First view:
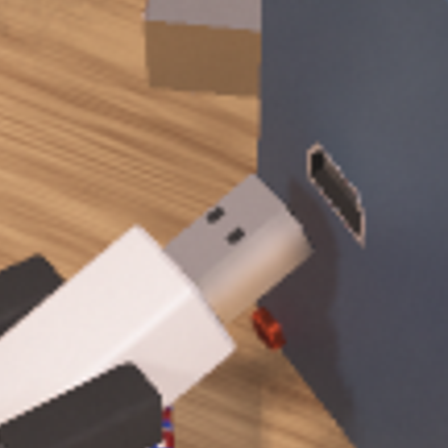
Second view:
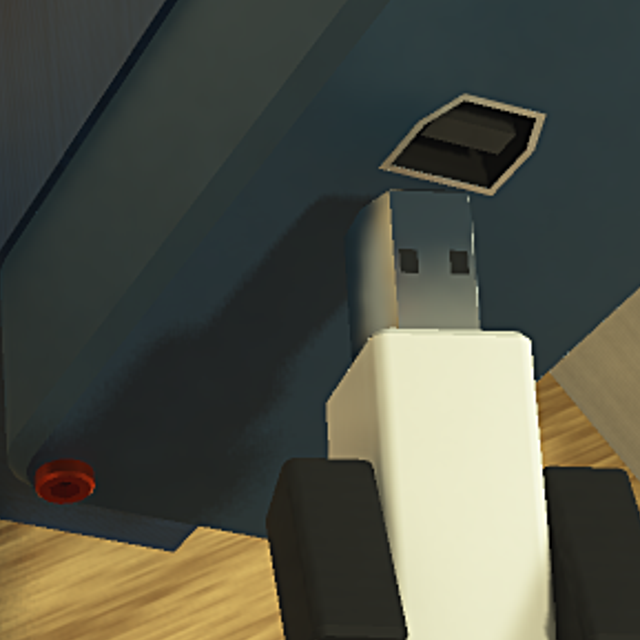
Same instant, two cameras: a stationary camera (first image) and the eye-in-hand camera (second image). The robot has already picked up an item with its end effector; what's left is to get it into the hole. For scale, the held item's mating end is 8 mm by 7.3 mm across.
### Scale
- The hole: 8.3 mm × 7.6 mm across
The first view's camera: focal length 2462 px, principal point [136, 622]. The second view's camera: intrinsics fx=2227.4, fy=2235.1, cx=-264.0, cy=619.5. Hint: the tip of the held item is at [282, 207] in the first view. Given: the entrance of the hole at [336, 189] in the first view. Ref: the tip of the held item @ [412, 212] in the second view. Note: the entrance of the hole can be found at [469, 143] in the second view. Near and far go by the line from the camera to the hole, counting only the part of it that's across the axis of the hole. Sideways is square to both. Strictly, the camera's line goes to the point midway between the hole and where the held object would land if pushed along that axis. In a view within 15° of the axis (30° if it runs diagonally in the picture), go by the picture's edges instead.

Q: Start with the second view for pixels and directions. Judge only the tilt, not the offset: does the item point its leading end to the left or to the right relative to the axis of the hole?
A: Right
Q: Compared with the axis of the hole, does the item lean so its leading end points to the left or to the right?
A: Right
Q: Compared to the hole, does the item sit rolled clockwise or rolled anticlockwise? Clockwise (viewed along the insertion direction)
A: Anticlockwise
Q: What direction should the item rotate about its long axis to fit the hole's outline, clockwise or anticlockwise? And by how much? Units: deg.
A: 16° clockwise
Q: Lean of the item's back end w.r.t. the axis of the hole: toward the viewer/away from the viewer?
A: Away
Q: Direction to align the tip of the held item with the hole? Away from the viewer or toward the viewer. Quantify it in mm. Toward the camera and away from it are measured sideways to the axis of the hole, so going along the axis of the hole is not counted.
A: 1 mm toward
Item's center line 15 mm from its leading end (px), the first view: [164, 305]
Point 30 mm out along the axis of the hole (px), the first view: [79, 354]
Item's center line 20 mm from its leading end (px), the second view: [432, 472]
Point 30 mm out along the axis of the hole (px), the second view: [531, 497]
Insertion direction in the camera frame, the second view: [0.02, -0.87, 0.49]
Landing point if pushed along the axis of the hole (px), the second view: [405, 167]
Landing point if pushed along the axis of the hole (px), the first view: [317, 184]
